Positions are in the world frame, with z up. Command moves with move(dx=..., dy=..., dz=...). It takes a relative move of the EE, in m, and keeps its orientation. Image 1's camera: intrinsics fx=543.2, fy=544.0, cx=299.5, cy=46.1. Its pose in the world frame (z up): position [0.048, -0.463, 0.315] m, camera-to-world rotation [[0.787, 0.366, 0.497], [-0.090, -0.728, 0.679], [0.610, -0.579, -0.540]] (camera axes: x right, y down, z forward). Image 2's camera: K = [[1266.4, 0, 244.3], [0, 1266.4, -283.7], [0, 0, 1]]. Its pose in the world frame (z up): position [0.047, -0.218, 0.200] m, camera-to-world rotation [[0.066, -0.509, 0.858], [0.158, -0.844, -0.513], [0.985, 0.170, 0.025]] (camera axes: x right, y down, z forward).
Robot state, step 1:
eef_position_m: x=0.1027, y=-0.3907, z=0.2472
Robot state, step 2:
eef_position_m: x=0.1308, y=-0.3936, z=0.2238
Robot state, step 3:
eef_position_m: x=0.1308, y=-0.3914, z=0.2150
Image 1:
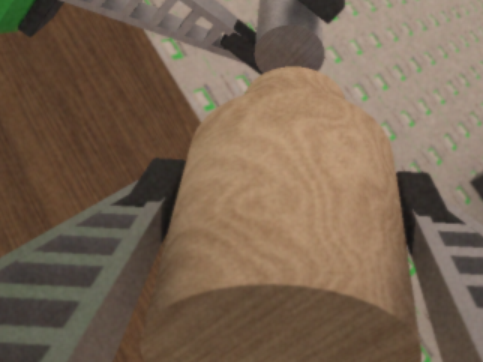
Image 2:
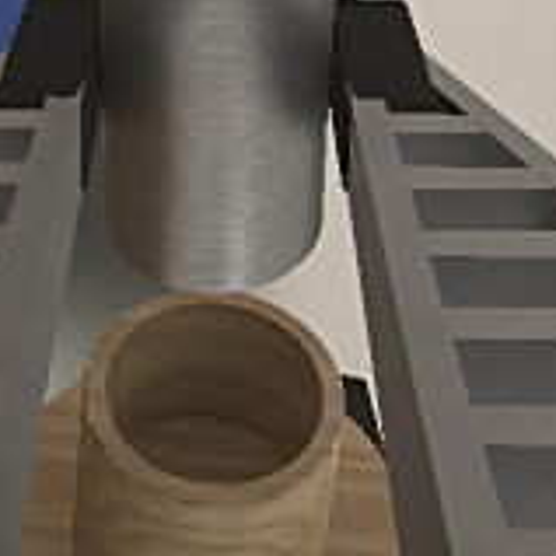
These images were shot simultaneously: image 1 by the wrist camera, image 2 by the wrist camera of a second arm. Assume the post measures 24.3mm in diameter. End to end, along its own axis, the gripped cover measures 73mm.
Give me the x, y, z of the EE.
x=0.1308, y=-0.3914, z=0.2150
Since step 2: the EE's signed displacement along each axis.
x=0.0000, y=0.0022, z=-0.0088
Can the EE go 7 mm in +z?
move(dx=0.0000, dy=0.0000, dz=0.0070)
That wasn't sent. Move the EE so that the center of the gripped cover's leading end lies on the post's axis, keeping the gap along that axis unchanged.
move(dx=-0.0014, dy=0.0002, dz=-0.0003)
